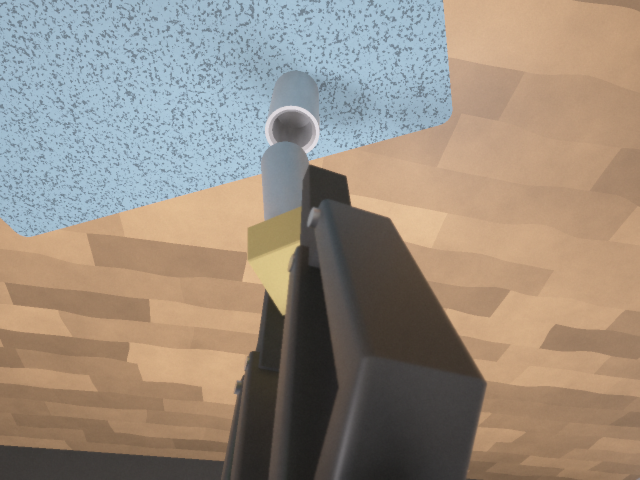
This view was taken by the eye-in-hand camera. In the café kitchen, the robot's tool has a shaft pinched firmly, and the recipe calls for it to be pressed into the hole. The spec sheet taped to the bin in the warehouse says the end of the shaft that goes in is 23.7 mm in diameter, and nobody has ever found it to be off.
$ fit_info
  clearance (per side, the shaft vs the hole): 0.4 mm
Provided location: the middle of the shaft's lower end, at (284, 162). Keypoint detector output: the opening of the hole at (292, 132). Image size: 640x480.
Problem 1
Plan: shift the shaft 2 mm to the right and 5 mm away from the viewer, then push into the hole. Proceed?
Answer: No. Swing the shaft's tail end 7° to the left and 6° away from the viewer, pivoting on its tip. Then make that move, and slide it straight in.
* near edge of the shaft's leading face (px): (286, 143)
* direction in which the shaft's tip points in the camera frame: [-0.15, -0.57, 0.81]
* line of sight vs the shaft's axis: 25°
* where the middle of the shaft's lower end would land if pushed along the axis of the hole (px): (289, 123)
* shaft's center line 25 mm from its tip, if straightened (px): (281, 190)
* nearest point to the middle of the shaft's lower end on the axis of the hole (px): (288, 172)
